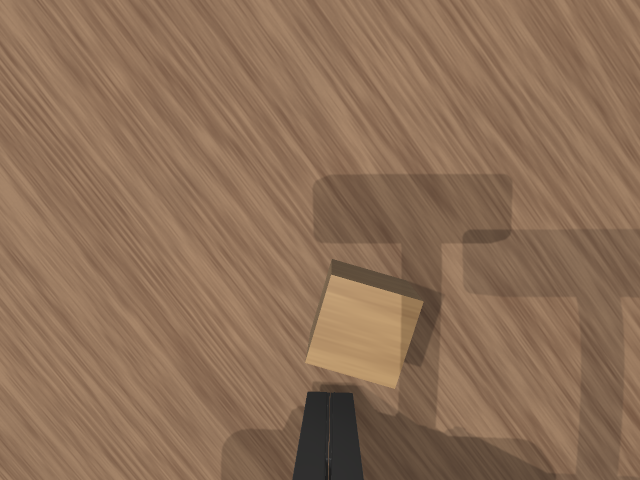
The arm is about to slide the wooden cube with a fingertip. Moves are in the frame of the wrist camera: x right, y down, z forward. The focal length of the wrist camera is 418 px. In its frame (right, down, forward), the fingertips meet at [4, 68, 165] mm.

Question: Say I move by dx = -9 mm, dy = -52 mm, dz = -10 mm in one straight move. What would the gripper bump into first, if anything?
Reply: The wooden cube

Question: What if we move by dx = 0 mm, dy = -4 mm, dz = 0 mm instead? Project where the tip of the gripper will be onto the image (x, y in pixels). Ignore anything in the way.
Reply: [329, 402]

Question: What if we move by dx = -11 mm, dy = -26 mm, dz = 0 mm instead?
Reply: [302, 346]

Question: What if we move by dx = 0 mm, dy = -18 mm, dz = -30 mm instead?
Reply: [331, 394]
